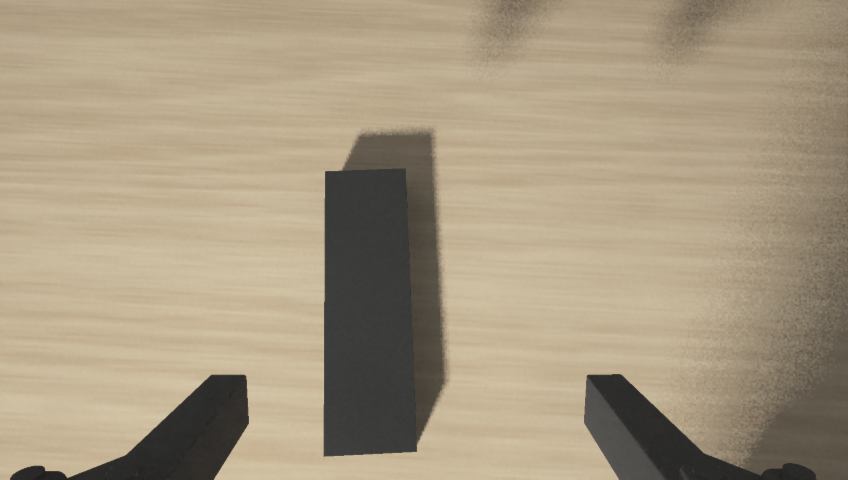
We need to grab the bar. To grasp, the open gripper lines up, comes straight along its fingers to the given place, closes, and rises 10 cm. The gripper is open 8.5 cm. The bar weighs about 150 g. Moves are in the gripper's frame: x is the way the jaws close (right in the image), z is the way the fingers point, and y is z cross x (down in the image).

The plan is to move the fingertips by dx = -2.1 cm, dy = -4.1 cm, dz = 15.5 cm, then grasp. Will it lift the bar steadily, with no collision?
Yes

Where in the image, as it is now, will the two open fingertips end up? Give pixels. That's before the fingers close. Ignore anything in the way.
(298, 191) and (457, 192)

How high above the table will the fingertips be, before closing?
2.5 cm
